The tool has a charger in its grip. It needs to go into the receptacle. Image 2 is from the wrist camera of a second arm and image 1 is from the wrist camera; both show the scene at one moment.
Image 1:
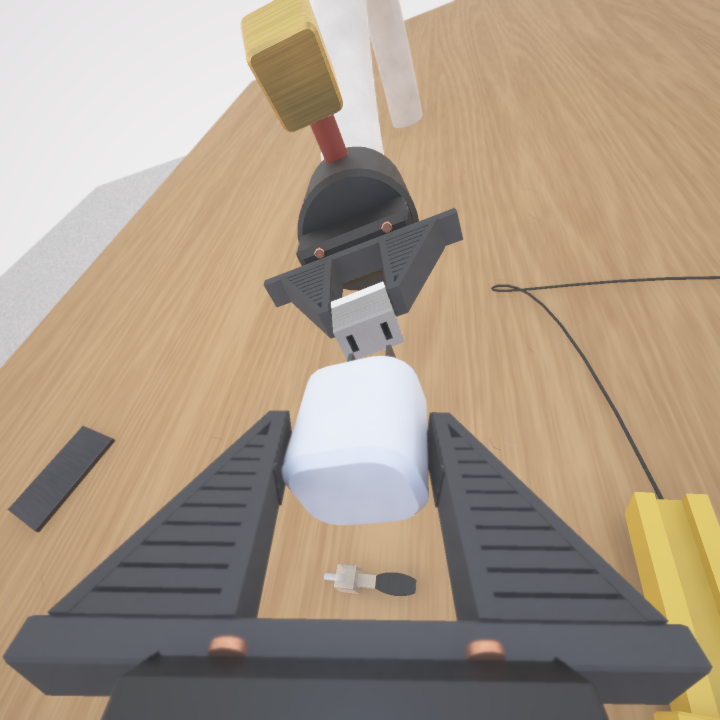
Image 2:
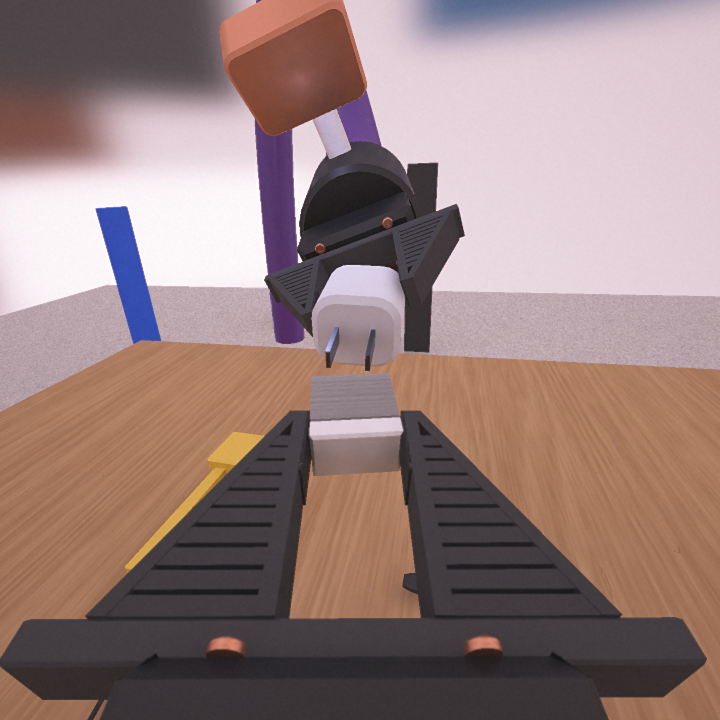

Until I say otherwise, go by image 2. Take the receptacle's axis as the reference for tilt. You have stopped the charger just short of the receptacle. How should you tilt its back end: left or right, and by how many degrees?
Left, 12°

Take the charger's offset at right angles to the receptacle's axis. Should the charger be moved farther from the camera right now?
Yes
